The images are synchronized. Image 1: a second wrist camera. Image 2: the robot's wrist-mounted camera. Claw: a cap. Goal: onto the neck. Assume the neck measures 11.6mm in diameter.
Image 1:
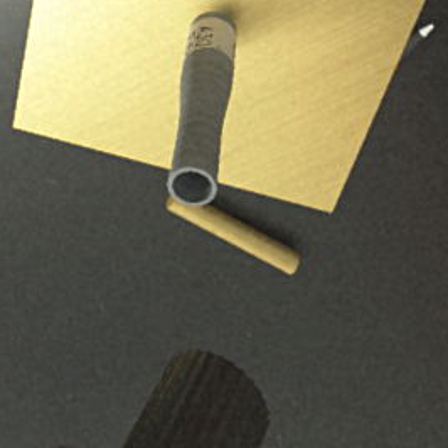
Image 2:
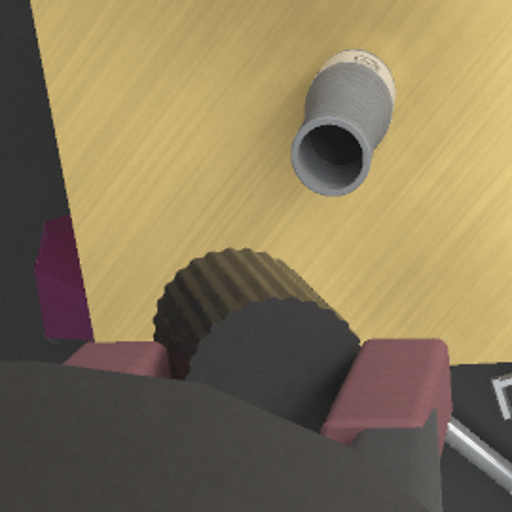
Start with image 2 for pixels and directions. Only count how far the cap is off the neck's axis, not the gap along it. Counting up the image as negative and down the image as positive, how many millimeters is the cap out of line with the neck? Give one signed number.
+8.2 mm
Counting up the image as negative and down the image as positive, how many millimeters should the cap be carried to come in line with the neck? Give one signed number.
-8.2 mm
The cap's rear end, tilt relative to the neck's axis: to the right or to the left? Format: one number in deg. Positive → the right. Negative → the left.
19.7
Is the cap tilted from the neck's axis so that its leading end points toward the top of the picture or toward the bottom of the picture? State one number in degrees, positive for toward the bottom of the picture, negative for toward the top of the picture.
0.5
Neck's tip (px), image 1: [192, 187]
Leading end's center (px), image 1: [216, 396]
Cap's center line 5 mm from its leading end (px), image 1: [203, 424]
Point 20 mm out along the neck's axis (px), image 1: [182, 257]
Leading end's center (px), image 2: [237, 327]
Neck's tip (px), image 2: [330, 157]
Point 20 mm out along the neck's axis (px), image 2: [319, 187]
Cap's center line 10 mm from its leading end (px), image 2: [257, 355]
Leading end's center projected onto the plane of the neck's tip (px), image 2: [287, 214]
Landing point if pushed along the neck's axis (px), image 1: [231, 169]
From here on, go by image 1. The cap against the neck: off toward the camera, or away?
toward the camera
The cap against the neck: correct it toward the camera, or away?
away
